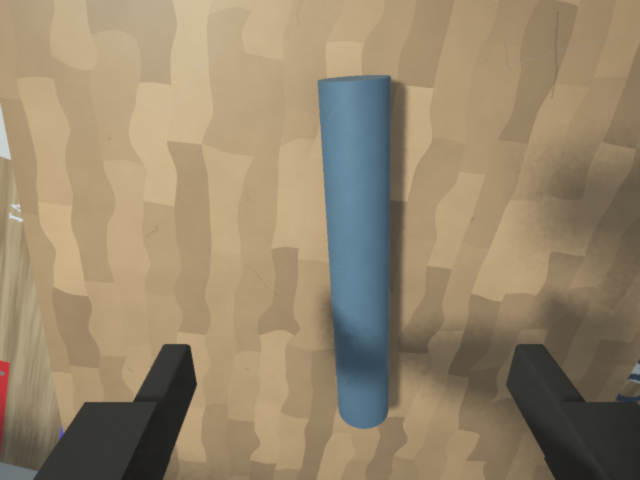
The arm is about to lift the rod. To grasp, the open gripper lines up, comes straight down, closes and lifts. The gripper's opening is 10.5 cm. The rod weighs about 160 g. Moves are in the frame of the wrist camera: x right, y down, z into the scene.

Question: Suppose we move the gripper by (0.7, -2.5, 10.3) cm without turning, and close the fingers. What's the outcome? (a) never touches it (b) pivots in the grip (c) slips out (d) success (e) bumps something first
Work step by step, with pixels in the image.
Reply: Open fingertips: (259, 267) and (438, 267)
Their height above the table: 0.4 cm
Way in: clear.
The fingers overlap it by 2.9 cm from their tips.
Width at the pads: 3.3 cm
Once gripped, the pads press on it head-on.
Weight: about 160 g
Center of mass: (359, 274), 0.2 cm horizontally from the middle of where it's gripped
The pads can hold that.
Answer: d

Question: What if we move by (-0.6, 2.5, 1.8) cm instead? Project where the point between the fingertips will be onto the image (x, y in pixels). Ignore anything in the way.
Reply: (332, 414)

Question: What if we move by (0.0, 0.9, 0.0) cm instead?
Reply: (351, 389)

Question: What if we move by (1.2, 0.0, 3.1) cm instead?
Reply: (374, 339)

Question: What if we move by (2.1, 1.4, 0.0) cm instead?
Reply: (414, 406)

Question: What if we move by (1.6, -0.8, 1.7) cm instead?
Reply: (391, 327)

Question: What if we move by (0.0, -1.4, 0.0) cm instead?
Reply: (351, 322)

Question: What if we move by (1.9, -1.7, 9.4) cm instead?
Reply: (372, 281)

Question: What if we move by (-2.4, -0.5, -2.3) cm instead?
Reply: (270, 370)
